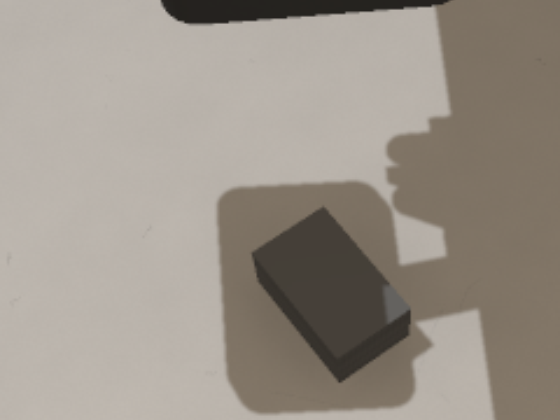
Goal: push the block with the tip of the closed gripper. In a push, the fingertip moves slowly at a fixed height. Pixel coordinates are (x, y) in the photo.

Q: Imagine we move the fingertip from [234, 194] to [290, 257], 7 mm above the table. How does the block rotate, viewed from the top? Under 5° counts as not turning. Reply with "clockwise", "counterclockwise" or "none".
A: none
